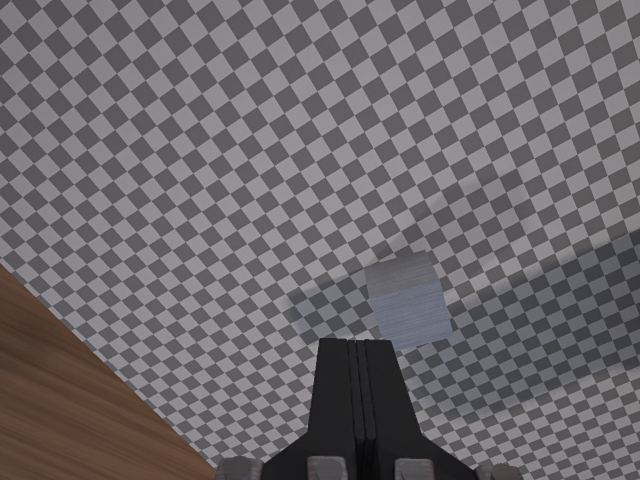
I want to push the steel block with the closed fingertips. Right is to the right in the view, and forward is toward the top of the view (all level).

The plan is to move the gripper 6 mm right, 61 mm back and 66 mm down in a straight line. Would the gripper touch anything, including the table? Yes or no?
No
